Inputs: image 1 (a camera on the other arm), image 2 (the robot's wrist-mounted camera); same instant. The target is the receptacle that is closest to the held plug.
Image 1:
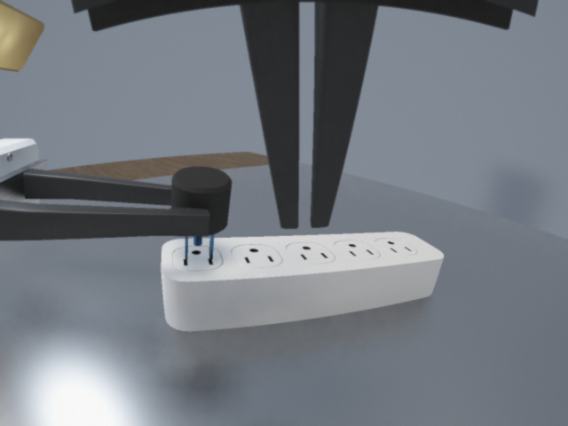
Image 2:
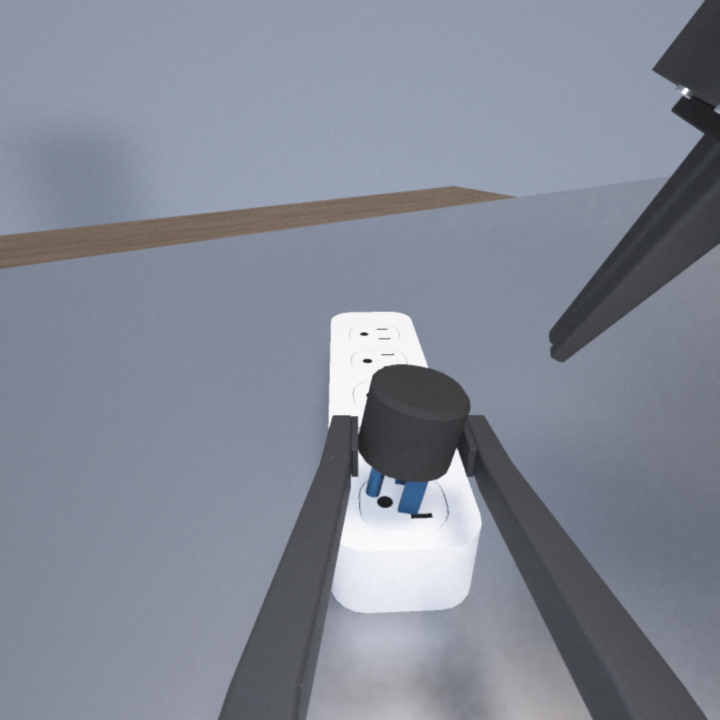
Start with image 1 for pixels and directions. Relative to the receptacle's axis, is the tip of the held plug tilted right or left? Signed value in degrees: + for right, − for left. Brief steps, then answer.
Tip at (198, 250)
30 mm back along its center line: (200, 200)
If it were straight, that would be at (199, 195)
The difference has a component of 1.6 px right
At about 2.03 px/mm, that's 1.6 / 2.03 = 0.8 mm
Its top leans asin(0.8 / 30) = 2° that way, so its tip points left
So: -2
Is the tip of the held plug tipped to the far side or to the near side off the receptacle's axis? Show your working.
If it were straight, the held plug would be seen about 64° from end-on
It's seen about 54° from end-on
Its top leans 64 - 54 = 10° to the near side, so its tip points to the far side
So: Far side
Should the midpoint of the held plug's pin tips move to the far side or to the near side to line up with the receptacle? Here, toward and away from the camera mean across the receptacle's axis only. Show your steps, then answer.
Image 1: tip at (198, 250), receptacle at (197, 257)
Image 2: tip at (390, 495), receptacle at (402, 501)
Let g be the gap along the axis, d the offset away from image 1's camera, and s the offset to the right in image 1
s ≈ 0.5 mm
In image 1 it looks 3.5 mm out along the axis: 0.89 g + 0.45 d = 3.5
In image 2 it looks -4.3 mm across the axis (right is positive): -1.0 d - 0.09 s = -4.3
Solving: g = 1.8 mm, d = 4.3 mm
So: Near side
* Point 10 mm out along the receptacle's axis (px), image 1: (197, 239)
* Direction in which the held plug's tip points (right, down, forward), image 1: [-0.18, 0.86, 0.47]
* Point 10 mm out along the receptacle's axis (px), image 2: (404, 478)
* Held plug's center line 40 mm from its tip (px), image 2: (420, 392)
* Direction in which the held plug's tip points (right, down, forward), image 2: [-0.19, 0.87, 0.45]
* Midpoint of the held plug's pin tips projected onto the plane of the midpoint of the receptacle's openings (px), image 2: (389, 499)
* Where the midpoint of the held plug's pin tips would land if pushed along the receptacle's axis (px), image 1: (198, 253)
